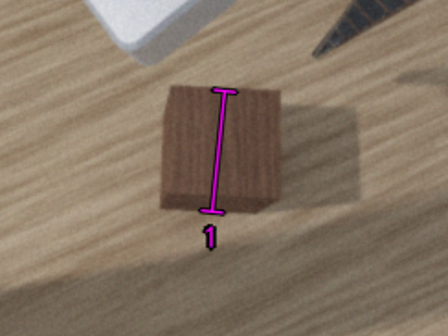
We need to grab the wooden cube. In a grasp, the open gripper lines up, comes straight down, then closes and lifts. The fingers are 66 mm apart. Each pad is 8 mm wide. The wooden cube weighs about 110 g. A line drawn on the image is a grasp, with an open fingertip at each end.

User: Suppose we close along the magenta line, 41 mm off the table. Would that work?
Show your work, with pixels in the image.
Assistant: Open fingertips: [212, 211] and [224, 91]
Way in: clear.
The fingers overlap it by 15 mm from their tips.
Width at the pads: 56 mm
Once gripped, the pads press on it about 5° from head-on.
Weight: about 110 g
Center of mass: [215, 153], 1 mm horizontally from the middle of where it's gripped
The pads can hold that.
Answer: Yes
